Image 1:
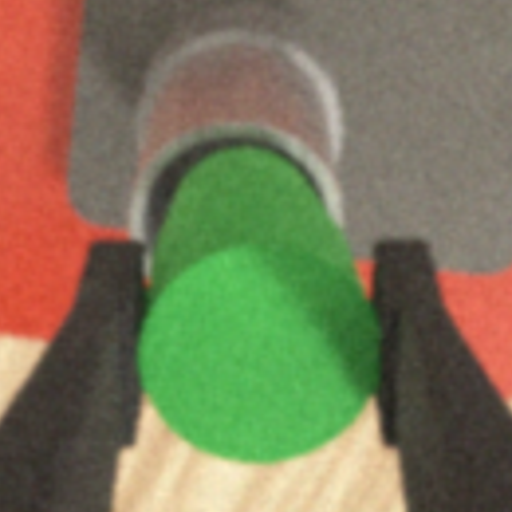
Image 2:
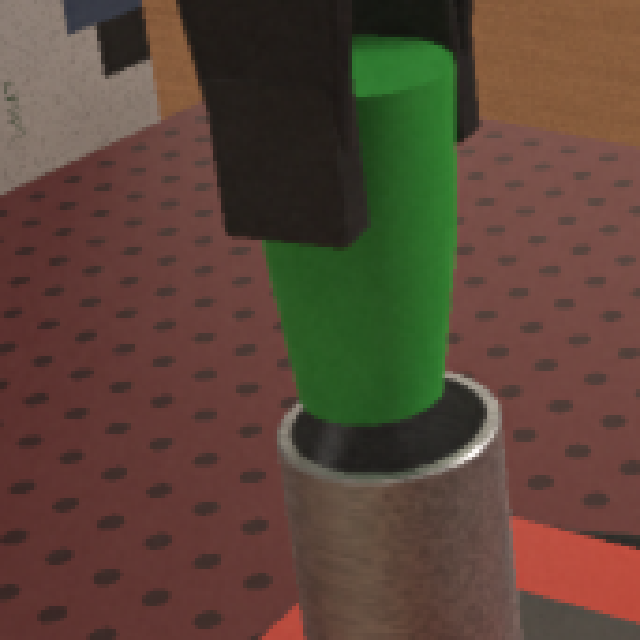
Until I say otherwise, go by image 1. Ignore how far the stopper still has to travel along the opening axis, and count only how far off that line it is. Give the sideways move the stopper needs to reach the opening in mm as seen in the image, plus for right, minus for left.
-1 mm

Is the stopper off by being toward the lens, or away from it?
Toward the lens, 3 mm.

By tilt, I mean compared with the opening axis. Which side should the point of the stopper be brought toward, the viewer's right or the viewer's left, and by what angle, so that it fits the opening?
The viewer's right, 3°

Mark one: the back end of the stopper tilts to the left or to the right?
right

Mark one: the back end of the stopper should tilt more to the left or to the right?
left
